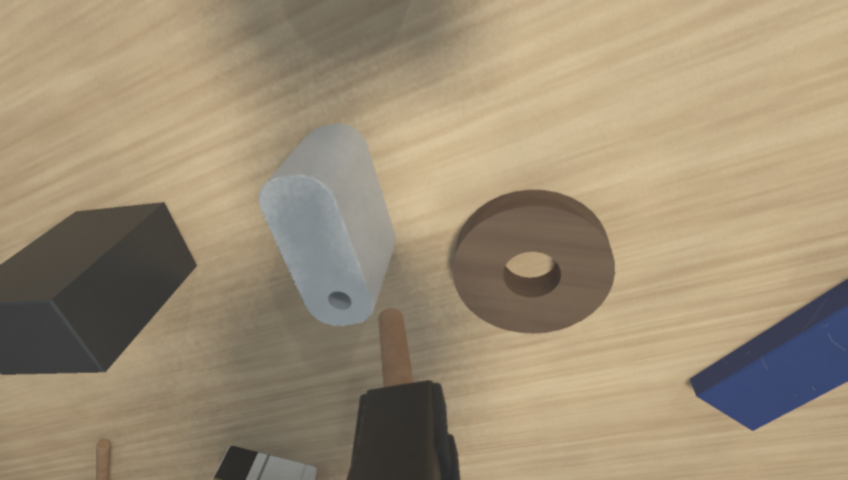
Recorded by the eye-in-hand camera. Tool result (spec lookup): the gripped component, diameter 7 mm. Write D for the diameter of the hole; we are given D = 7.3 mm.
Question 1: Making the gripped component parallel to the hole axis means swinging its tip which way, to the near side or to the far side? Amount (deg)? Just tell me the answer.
12.7 degrees to the near side

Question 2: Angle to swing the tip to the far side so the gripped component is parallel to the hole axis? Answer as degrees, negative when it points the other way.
-12.7

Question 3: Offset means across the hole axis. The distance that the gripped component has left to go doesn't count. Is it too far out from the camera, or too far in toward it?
Too far in toward the camera, 10.0 mm.

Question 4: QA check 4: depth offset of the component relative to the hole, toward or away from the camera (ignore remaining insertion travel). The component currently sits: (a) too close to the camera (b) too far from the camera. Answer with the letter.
a

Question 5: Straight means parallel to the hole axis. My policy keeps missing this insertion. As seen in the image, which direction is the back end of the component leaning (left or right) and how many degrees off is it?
Right, 11.5 degrees

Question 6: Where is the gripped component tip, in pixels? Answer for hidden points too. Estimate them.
(390, 317)

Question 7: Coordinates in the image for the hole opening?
(339, 300)

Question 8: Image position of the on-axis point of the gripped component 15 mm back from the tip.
(394, 350)

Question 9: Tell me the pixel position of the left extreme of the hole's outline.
(328, 296)

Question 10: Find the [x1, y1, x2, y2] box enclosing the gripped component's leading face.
[380, 308, 400, 325]

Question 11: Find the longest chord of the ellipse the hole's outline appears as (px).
24

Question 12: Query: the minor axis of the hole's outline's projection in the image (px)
18

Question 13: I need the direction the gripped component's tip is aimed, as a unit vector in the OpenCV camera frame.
[-0.13, -0.42, 0.90]

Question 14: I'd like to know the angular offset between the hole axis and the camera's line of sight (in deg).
43.9

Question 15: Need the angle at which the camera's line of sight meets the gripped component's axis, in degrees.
34.2

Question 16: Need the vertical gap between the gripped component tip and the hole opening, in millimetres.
10.1

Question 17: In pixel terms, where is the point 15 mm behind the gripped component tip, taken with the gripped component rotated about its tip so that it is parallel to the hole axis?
(379, 357)

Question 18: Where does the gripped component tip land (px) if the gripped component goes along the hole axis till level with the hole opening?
(397, 293)
